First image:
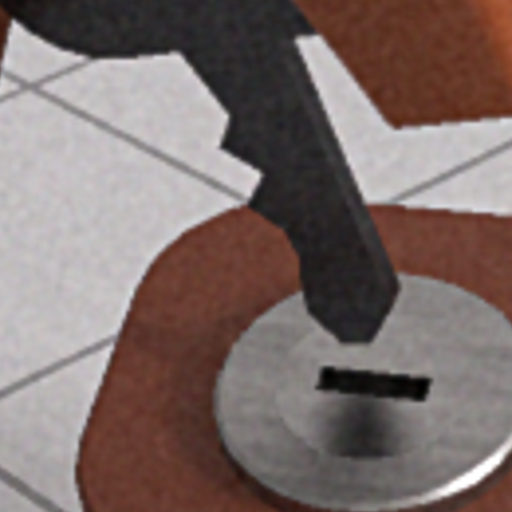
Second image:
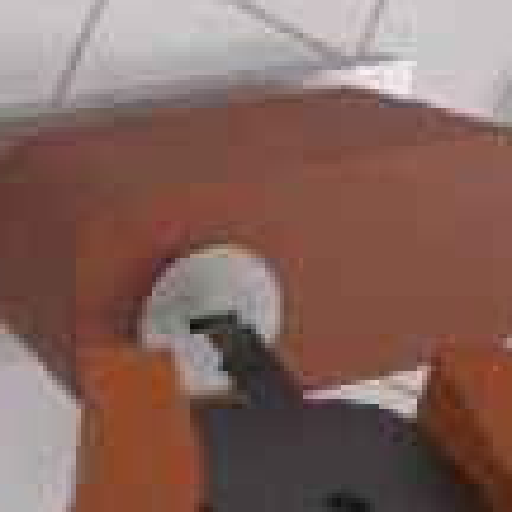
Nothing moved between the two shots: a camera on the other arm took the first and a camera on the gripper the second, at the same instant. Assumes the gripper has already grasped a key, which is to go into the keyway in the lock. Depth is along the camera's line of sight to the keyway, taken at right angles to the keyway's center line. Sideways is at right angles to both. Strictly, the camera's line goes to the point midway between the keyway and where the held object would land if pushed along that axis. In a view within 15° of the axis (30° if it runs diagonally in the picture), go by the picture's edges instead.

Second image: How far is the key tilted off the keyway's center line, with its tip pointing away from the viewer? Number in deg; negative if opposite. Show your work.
Tip at (220, 324)
30 mm back along its center line: (292, 434)
If it were straight, that would be at (367, 429)
The difference has a component of 49.1 px toward the viewer
At about 7.23 px/mm, that's 49.1 / 7.23 = 6.8 mm
Its rear end leans asin(6.8 / 30) = 13° that way, so its tip points away from the viewer
Answer: 13
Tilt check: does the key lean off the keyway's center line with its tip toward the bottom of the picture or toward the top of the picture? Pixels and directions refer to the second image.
Up
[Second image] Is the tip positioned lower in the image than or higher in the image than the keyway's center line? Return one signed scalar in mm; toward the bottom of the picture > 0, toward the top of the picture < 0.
-0.3
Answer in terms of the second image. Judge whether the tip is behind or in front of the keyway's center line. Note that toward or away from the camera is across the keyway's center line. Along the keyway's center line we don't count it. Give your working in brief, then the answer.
The second image: tip at (220, 324), keyway at (213, 322)
The first image: tip at (361, 333), keyway at (373, 384)
Let g be the gap along the axis, d the offset away from the second image's camera, and s the offset downward in the second image
s ≈ -0.3 mm
In the second image it looks 1.0 mm out along the axis: 0.61 g + 0.79 d = 1.0
In the first image it looks 3.4 mm out along the axis: 0.69 g - 0.62 d - 0.39 s = 3.4
Solving: g = 3.5 mm, d = -1.4 mm
Answer: In front
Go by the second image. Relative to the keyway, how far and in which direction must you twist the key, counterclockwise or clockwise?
Twist it 5° counterclockwise.
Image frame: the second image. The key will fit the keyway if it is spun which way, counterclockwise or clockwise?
counterclockwise
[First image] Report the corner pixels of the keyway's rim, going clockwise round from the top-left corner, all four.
(322, 366), (432, 378), (425, 402), (314, 390)
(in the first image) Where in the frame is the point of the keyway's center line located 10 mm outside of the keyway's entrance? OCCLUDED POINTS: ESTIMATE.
(365, 275)
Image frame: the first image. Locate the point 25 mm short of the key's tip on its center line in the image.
(223, 27)
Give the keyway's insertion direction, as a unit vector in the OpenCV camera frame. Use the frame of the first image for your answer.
[0.13, 0.56, 0.82]
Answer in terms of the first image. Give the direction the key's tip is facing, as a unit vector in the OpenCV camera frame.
[0.39, 0.60, 0.70]
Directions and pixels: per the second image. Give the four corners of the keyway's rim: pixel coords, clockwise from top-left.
(188, 319), (237, 309), (238, 324), (188, 334)
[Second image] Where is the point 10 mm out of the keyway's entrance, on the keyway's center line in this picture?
(254, 351)
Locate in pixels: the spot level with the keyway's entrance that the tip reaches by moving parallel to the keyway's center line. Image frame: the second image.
(207, 315)
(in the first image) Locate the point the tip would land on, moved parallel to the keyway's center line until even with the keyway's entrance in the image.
(364, 370)
